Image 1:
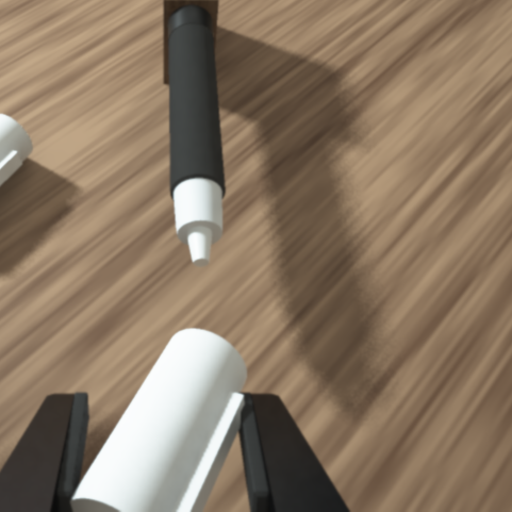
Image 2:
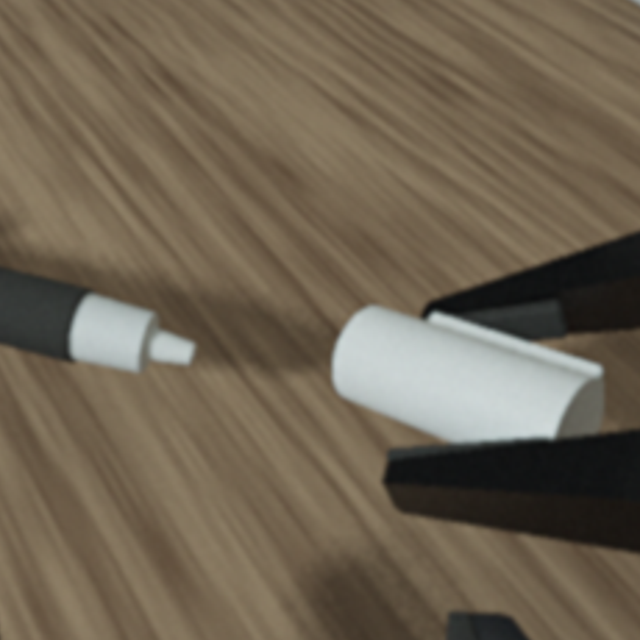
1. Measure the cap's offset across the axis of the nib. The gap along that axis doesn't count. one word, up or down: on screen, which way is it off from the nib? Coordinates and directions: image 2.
up
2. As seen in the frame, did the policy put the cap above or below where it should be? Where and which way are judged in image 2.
Above
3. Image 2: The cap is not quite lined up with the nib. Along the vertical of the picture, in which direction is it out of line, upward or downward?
Upward
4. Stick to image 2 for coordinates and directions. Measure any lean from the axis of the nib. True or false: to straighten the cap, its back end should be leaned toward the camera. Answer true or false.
false
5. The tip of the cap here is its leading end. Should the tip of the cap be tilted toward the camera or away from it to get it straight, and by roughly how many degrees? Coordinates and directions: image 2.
Toward the camera, 30°
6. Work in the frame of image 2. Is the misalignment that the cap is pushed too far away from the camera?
No
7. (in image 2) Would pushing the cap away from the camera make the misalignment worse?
No
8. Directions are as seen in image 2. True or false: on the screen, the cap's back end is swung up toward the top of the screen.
False
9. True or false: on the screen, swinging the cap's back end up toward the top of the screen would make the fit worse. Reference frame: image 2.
False
